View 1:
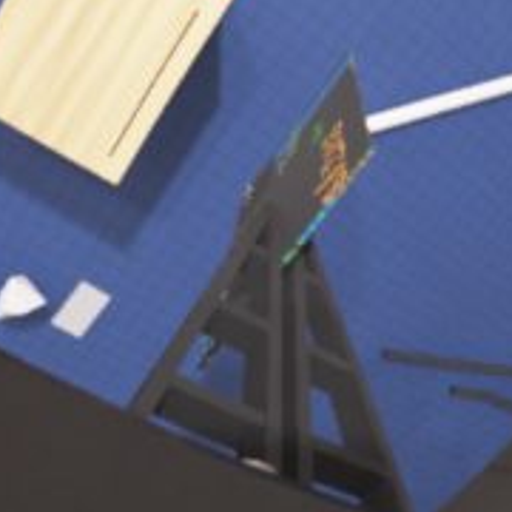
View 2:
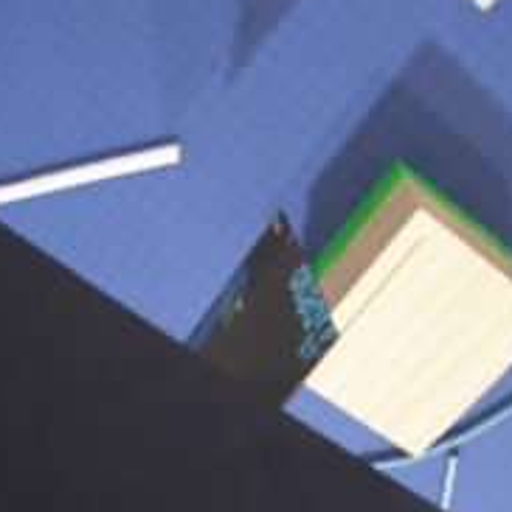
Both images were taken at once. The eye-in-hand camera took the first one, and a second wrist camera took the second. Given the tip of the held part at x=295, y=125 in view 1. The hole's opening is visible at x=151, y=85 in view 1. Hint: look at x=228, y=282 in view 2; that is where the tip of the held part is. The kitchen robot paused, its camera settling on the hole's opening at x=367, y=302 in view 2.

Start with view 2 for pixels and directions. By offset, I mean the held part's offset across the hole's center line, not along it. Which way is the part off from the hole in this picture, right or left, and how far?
Left, 43 mm
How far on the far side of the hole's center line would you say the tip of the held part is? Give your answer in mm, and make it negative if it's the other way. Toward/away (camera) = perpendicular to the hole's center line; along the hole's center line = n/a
-7
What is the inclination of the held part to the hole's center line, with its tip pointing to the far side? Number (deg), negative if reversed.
2.7
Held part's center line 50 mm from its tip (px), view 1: x=287, y=191
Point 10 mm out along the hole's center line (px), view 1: x=149, y=92
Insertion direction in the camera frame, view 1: [-0.07, -0.35, 0.93]
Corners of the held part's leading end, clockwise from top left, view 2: x=277, y=211, x=280, y=212, x=183, y=348, x=180, y=347
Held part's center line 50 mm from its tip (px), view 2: x=235, y=360
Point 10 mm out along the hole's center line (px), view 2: x=369, y=315
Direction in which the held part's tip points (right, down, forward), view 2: [-0.05, -0.38, 0.92]
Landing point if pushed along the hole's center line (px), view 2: x=236, y=264
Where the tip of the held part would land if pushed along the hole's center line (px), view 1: x=288, y=112
